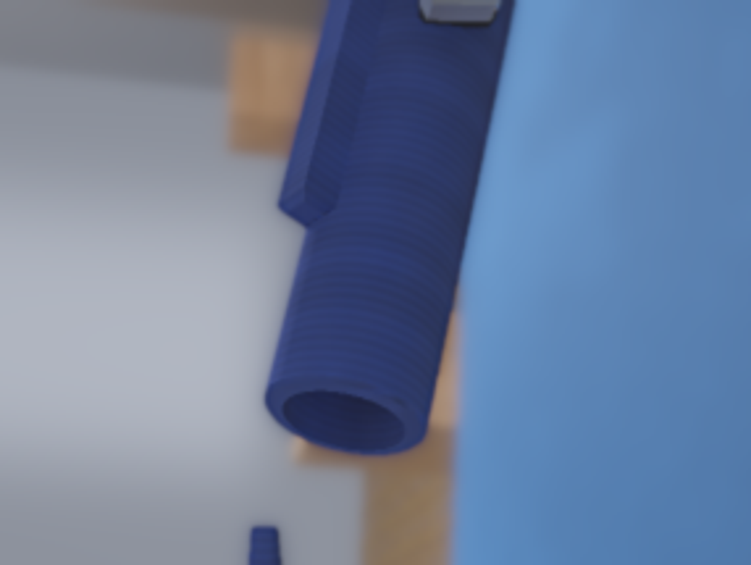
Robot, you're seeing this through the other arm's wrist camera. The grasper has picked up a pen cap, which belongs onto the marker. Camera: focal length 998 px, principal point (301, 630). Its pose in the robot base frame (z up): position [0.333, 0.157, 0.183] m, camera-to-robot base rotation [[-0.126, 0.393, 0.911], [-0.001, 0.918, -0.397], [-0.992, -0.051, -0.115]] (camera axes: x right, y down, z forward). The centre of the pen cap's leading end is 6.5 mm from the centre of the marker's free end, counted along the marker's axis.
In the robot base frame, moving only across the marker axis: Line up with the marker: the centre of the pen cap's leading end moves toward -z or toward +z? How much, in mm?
+z, 5 mm
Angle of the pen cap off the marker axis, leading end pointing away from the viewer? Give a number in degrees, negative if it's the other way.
-29
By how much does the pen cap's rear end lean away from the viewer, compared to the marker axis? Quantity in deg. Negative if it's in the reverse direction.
+29
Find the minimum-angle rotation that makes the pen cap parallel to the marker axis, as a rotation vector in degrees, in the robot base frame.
[-14, 8, -27]
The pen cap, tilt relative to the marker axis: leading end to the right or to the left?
Left
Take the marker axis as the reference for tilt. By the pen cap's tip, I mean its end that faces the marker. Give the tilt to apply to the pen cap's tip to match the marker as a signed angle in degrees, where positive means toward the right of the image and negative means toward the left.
+13°
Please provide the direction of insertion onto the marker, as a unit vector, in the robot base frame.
[0.64, 0.77, -0.09]
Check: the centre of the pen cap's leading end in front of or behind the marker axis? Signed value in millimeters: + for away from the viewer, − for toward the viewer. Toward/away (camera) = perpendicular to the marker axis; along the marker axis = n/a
+1
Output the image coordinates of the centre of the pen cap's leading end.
(343, 422)
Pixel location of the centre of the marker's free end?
(264, 526)
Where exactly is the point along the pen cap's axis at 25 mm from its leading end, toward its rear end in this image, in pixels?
(419, 91)
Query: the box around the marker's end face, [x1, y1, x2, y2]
[249, 523, 279, 529]
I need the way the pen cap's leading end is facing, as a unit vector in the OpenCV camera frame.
[-0.22, 0.95, -0.22]
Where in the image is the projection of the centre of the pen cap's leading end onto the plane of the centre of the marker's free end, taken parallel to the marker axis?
(343, 523)
